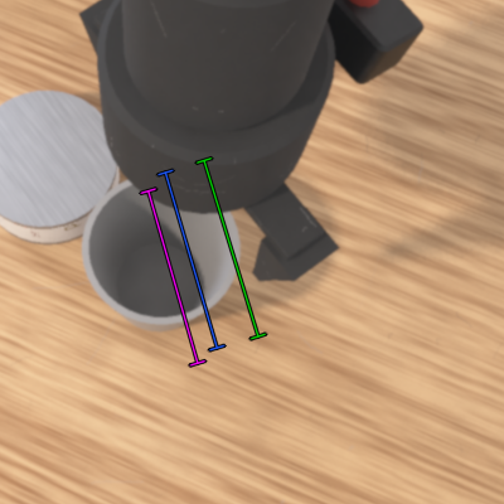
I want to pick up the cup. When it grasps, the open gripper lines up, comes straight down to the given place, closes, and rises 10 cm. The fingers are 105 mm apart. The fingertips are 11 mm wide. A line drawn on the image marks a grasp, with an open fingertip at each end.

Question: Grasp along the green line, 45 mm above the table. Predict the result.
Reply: It slips out as the fingers close.
